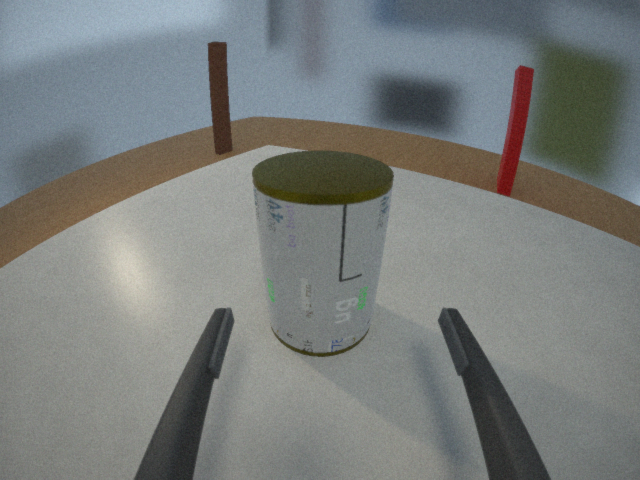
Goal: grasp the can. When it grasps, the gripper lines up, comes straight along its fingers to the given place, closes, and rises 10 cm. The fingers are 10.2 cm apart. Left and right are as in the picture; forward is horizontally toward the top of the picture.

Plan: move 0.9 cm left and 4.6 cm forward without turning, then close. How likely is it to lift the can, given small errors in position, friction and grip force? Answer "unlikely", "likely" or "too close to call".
likely

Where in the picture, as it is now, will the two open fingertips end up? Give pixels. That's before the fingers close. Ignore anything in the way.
[236, 259] and [402, 261]
